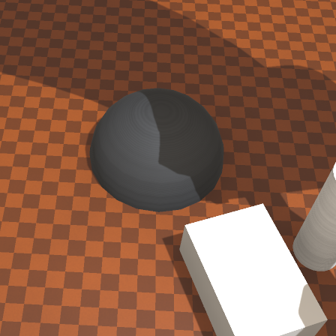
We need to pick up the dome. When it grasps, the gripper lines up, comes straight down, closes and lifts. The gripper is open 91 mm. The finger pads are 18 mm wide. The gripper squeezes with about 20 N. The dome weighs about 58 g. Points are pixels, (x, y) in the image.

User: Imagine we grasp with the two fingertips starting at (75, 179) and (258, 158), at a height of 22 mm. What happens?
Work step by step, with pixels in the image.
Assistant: Way in: clear.
The fingers overlap it by 10 mm from their tips.
They meet a corner or a slope.
That's too steep for friction to hold.
Answer: It slips out of the fingers as they lift.
